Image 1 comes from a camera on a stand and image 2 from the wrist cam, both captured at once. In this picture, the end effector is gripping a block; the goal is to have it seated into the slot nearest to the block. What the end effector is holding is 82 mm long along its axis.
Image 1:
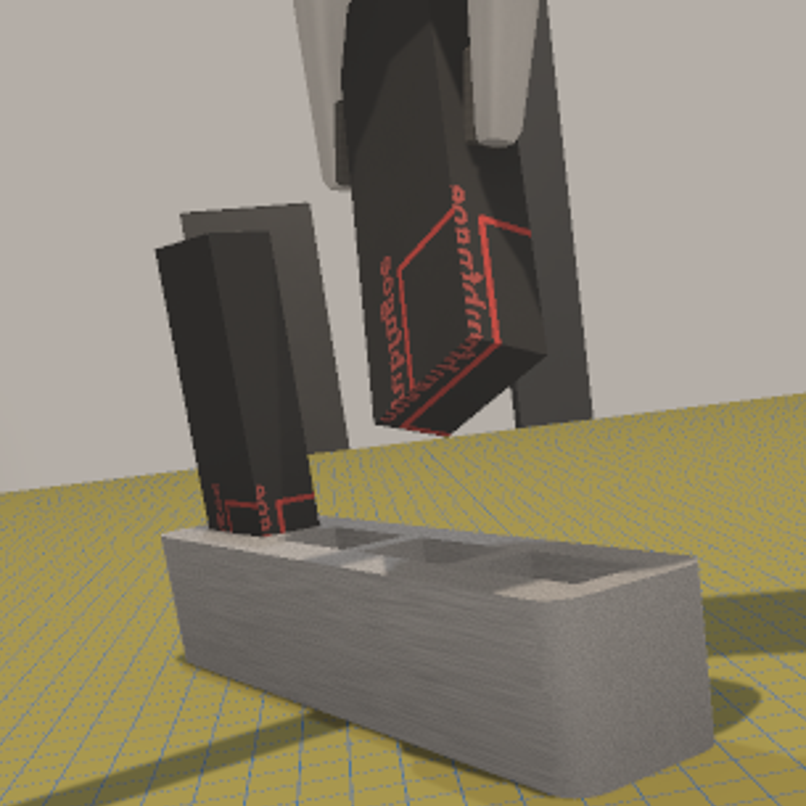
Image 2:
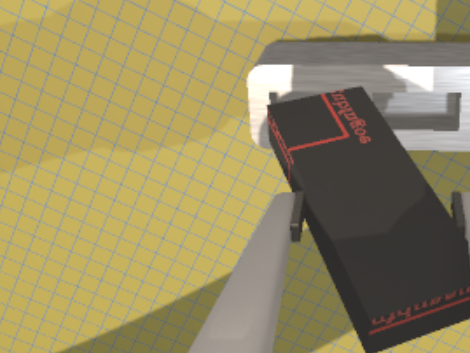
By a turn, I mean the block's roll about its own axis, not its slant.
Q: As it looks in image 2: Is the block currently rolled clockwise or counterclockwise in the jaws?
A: clockwise
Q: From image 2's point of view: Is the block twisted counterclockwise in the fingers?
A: no
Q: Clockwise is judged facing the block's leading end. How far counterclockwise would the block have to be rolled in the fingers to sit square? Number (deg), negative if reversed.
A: -4
